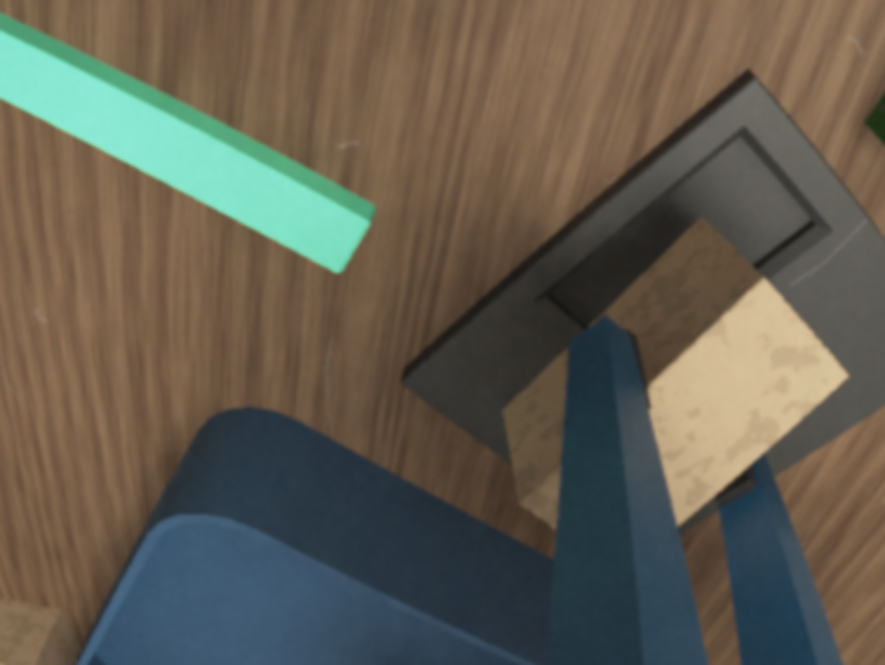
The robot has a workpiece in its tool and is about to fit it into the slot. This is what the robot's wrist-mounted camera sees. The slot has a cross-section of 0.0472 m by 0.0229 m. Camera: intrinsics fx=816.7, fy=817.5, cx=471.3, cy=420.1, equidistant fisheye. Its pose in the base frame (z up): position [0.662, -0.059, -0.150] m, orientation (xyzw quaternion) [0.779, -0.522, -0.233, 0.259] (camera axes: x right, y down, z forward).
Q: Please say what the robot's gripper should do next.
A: Tilt the workpiece's tail end 11° left and 7° to the far side, pivoting on its leading end. Move the workpiece 0.95 cm right and 0.52 cm to the near side. Then slide it straight in.
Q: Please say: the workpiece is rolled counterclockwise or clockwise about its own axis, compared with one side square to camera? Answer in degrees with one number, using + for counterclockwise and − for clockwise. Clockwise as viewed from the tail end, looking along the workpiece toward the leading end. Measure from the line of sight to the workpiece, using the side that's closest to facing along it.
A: 17
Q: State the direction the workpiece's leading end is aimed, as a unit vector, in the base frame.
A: [-0.21, 0.08, -0.97]
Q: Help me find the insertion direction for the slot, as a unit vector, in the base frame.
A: [0.00, 0.00, -1.00]
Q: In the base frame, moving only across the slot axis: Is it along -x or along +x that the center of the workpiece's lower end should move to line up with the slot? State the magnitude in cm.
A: +x, 0.99 cm
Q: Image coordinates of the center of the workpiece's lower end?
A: (643, 355)
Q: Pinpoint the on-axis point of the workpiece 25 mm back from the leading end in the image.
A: (684, 433)
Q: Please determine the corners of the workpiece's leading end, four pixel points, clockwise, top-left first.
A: (502, 409), (701, 216), (780, 302), (589, 477)
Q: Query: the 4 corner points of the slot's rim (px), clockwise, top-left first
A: (546, 302), (742, 140), (818, 230), (627, 373)
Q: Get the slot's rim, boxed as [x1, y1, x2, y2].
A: [546, 140, 818, 373]
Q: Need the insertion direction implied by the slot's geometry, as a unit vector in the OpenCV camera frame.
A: [0.09, -0.65, 0.76]
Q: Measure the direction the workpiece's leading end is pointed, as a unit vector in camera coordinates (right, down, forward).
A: [-0.06, -0.51, 0.86]
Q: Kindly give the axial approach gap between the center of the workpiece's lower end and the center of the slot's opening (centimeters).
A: 1.80 cm
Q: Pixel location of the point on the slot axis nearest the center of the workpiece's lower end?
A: (694, 320)
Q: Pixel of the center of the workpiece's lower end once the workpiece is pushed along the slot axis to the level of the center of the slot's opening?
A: (635, 298)
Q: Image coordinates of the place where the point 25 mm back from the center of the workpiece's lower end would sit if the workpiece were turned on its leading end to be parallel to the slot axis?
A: (655, 456)
